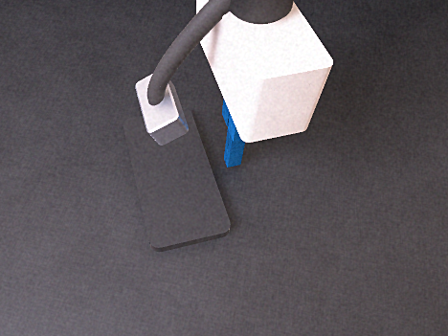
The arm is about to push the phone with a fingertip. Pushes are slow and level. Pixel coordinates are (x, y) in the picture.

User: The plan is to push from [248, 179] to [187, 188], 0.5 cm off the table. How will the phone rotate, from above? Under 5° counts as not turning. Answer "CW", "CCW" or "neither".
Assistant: CW

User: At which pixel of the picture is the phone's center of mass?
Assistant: [172, 172]

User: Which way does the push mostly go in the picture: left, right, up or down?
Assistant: left
